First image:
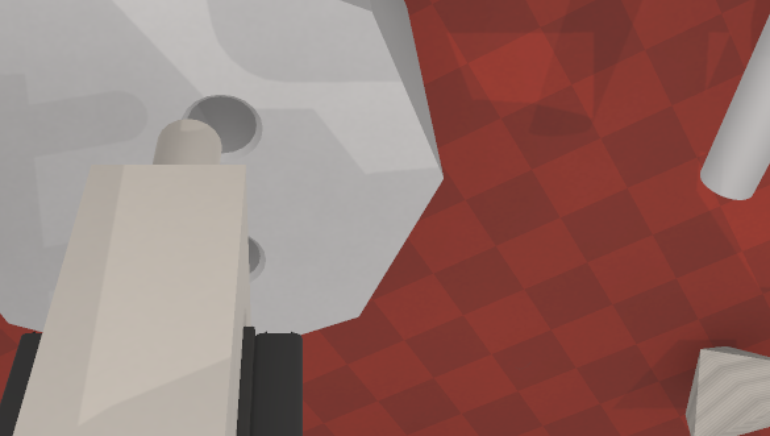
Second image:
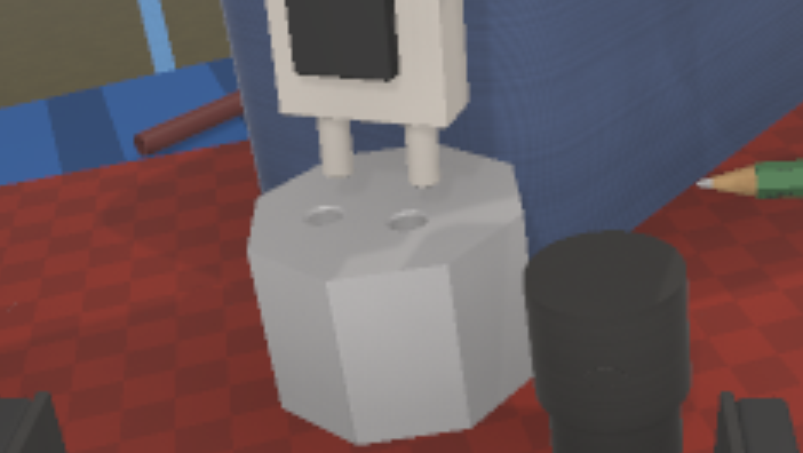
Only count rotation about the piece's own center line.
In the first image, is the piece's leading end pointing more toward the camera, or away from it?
away
